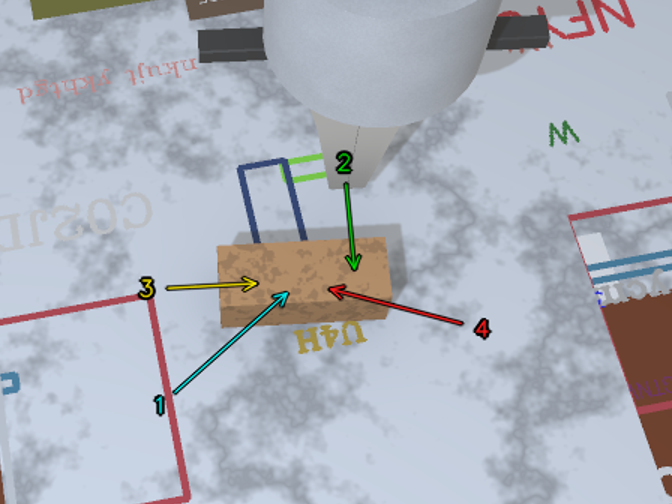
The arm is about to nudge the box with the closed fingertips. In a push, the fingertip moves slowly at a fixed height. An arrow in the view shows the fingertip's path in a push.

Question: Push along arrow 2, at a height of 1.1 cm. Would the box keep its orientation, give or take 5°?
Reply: No

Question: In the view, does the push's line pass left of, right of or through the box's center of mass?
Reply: Right of it

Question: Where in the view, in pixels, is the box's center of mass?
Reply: [302, 282]

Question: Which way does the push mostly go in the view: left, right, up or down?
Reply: down
